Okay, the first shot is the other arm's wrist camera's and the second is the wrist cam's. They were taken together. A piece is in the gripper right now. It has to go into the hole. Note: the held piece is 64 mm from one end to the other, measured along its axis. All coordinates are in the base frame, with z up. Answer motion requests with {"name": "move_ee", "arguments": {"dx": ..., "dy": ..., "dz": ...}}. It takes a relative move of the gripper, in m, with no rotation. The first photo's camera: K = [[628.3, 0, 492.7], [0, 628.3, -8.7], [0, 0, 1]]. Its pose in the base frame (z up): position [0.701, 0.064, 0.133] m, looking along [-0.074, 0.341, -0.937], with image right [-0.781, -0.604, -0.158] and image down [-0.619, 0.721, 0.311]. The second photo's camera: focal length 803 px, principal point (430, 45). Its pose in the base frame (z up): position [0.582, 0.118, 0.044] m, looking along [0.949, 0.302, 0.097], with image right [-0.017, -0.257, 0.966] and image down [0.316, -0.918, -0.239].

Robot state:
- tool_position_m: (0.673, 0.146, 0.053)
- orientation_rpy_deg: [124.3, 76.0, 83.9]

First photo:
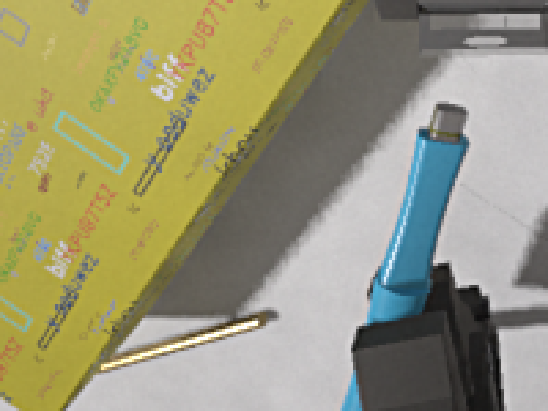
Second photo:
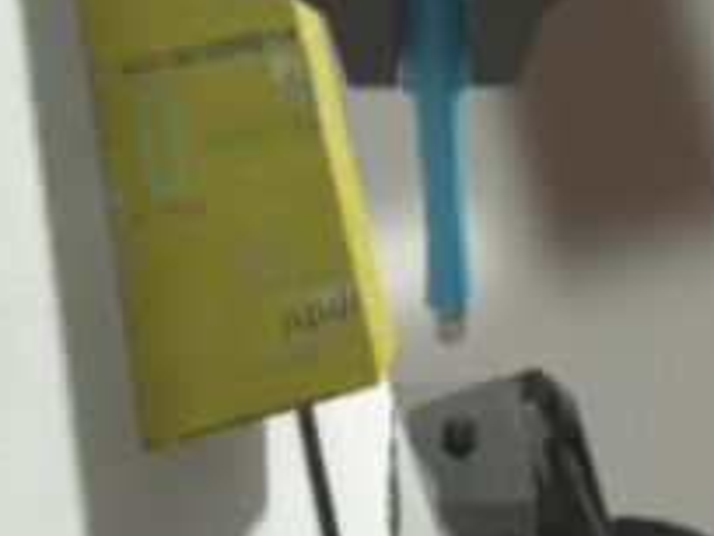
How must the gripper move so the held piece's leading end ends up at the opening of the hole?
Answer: {"name": "move_ee", "arguments": {"dx": 0.003, "dy": -0.012, "dz": -0.002}}
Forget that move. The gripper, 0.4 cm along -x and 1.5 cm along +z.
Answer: {"name": "move_ee", "arguments": {"dx": -0.004, "dy": 0.000, "dz": 0.015}}
